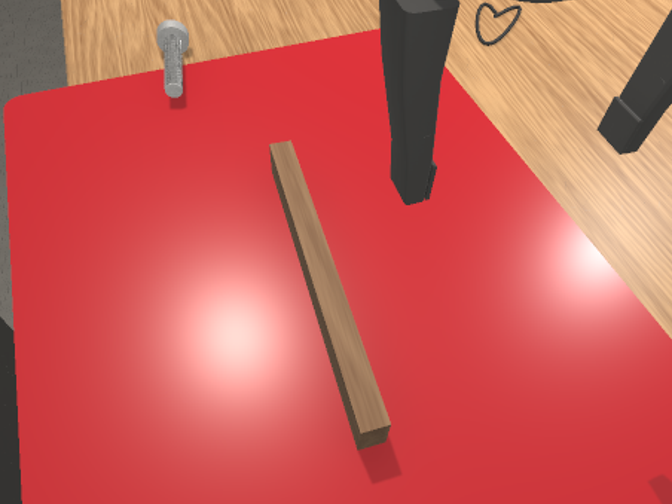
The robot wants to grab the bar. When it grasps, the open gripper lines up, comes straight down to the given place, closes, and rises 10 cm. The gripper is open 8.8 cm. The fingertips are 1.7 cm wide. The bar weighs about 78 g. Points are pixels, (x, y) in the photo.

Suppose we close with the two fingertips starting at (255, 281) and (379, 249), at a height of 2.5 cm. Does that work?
Yes
